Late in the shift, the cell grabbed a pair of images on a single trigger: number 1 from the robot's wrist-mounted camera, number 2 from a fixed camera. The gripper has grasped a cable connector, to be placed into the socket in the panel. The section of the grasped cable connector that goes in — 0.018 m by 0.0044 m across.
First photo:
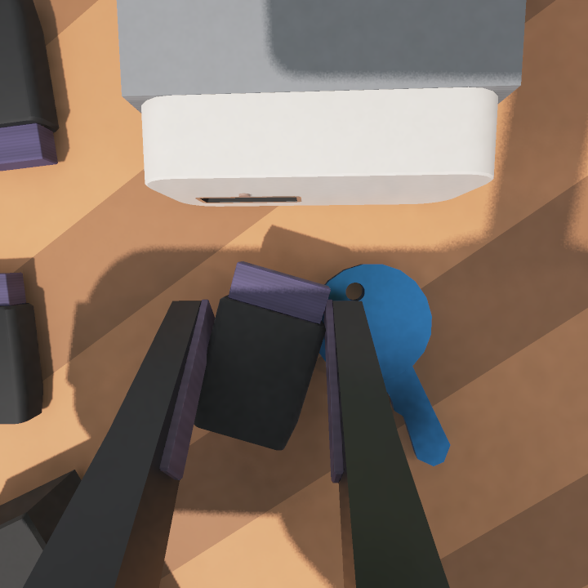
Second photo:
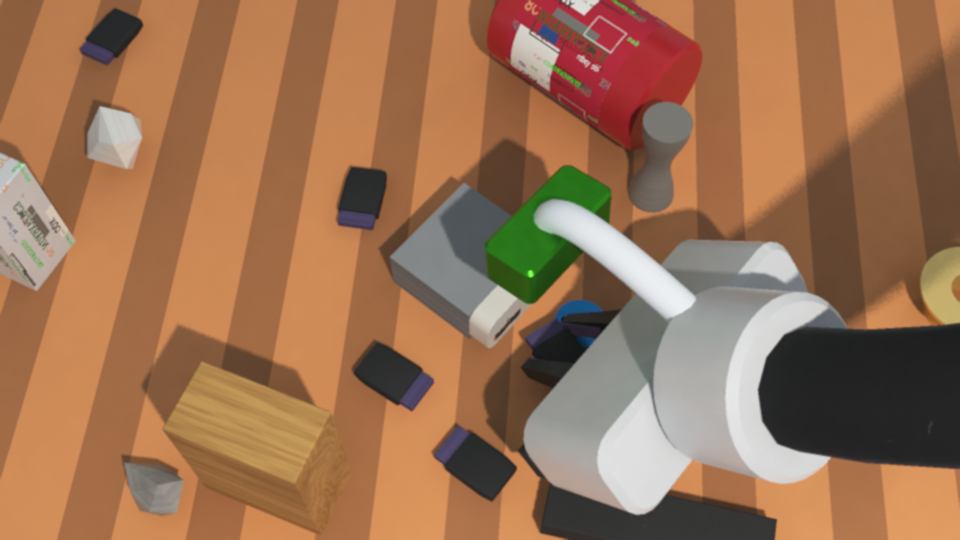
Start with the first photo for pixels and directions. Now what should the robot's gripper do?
Swing the cable connector's tail end 16° to the right and 4° nearer to the camera, pivoting on its tip. Move the cable connector 6.6 mm to the left and 3.6 mm further from the camera. Then slide it straight in.
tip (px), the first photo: (284, 274)
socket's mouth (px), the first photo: (249, 199)
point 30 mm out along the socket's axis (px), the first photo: (252, 350)
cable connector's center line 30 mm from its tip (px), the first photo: (244, 416)
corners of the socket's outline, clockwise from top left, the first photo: (199, 198), (296, 196), (297, 201), (206, 202)
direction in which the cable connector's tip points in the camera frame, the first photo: [0.28, -0.95, -0.14]
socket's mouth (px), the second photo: (507, 324)
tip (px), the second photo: (540, 329)
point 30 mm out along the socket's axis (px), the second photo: (557, 361)
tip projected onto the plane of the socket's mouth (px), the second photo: (516, 311)
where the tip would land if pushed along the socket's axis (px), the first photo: (284, 196)

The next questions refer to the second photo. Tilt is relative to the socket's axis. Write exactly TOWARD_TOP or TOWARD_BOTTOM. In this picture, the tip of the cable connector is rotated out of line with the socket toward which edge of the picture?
TOWARD_TOP

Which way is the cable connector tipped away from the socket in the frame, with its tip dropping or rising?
rising
